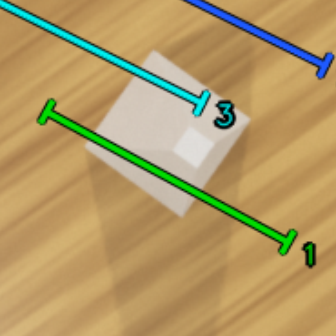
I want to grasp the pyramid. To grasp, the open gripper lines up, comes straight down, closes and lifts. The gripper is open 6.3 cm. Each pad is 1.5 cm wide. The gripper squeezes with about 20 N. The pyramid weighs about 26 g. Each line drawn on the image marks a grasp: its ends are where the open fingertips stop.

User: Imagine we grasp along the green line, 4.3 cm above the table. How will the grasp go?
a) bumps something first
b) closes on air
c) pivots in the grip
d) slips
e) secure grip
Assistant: e
